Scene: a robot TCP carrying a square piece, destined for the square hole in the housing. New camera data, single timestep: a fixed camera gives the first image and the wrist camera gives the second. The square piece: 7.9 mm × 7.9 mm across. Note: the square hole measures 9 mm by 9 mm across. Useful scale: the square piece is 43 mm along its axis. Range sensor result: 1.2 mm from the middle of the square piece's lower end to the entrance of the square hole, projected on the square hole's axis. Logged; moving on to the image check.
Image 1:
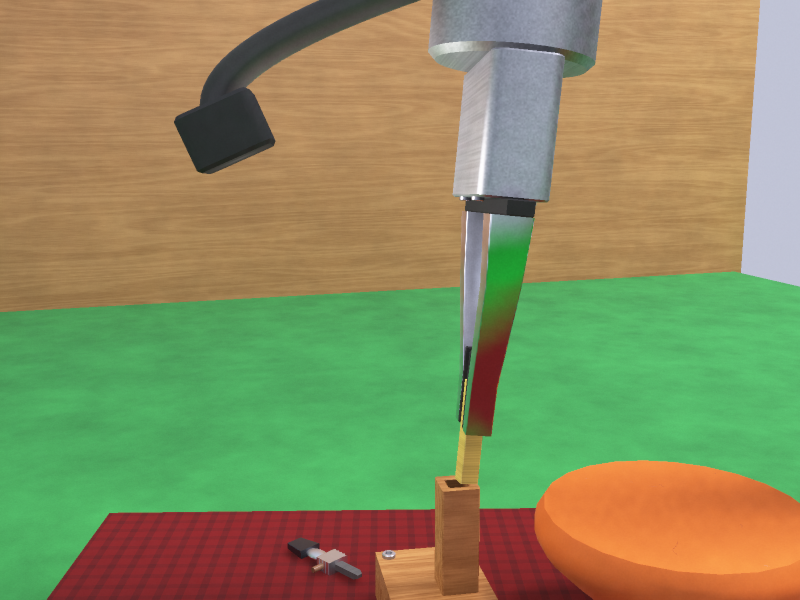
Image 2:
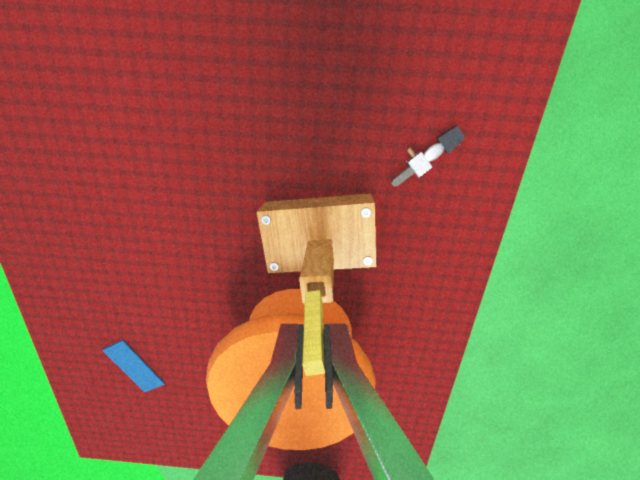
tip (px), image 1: (466, 480)
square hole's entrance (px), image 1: (457, 482)
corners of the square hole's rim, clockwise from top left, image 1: (444, 479), (464, 477), (470, 486), (449, 487)
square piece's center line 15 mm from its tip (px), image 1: (469, 446)
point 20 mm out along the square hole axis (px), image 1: (457, 437)
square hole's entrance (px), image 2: (316, 289)
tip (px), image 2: (313, 297)
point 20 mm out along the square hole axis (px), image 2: (313, 313)
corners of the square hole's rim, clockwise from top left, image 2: (306, 282), (324, 281), (325, 296), (308, 297)
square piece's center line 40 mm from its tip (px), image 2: (313, 361)
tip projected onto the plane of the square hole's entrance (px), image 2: (314, 295)
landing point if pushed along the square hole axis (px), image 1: (466, 483)
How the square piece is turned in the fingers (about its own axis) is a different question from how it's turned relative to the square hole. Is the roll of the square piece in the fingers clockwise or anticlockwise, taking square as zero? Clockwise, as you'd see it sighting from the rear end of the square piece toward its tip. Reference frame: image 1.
anticlockwise
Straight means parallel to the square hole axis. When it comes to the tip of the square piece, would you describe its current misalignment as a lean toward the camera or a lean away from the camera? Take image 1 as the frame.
Toward
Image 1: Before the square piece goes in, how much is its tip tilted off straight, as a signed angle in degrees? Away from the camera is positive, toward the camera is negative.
-4.9°
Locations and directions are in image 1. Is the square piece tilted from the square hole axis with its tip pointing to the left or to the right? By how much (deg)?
left, 5.1°
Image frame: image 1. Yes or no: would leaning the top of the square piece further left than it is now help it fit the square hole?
yes
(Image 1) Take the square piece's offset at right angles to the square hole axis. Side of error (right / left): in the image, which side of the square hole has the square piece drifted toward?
Right
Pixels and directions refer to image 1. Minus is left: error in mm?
4 mm
